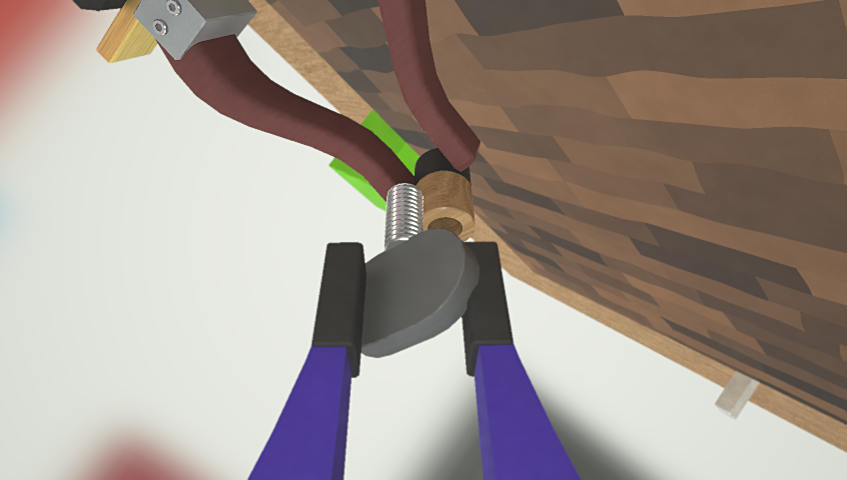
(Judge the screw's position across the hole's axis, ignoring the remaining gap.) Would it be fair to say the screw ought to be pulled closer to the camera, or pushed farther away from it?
pushed
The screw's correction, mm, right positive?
11.3 mm
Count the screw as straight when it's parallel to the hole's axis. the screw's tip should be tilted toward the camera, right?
yes
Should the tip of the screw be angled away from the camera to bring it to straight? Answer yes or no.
no
